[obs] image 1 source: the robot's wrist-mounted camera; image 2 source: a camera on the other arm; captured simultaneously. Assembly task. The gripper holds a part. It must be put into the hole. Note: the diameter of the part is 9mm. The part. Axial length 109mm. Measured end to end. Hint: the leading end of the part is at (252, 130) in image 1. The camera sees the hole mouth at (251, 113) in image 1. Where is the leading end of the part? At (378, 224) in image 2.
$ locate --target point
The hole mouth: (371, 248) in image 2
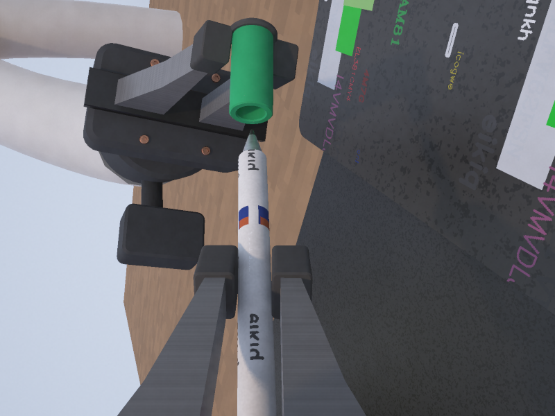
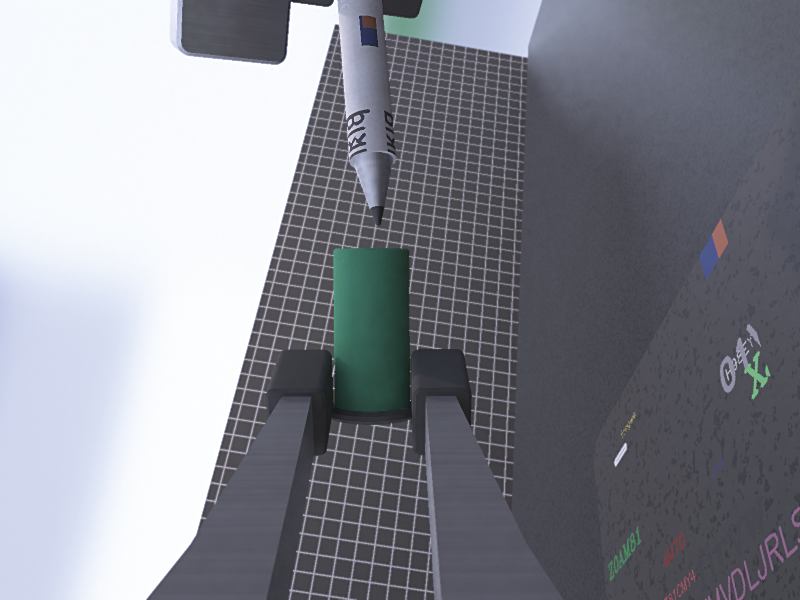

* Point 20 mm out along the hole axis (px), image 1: (250, 169)
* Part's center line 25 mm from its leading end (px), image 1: (253, 188)
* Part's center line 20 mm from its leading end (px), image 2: (370, 127)
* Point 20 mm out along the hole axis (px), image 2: (370, 142)
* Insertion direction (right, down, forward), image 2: [0.00, 1.00, 0.05]
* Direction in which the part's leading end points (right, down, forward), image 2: [0.09, 0.97, -0.24]
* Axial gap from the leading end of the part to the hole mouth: 4 mm
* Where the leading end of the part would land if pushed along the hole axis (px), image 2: (378, 248)
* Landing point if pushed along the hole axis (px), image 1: (252, 118)
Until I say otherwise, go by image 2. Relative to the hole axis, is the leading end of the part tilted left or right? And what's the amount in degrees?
4.2 deg right
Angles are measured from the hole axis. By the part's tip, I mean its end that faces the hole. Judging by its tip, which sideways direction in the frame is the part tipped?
Right
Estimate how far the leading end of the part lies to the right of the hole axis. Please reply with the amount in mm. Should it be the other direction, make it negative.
+1
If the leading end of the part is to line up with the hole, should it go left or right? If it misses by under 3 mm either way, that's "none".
none
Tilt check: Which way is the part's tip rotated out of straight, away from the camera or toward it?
The tip is rotated 17.0° toward the camera.
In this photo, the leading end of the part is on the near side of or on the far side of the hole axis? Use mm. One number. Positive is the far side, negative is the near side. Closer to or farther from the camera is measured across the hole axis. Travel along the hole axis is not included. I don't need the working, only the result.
-3
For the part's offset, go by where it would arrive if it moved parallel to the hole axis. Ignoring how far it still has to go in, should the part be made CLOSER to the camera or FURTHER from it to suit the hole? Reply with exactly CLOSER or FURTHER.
FURTHER
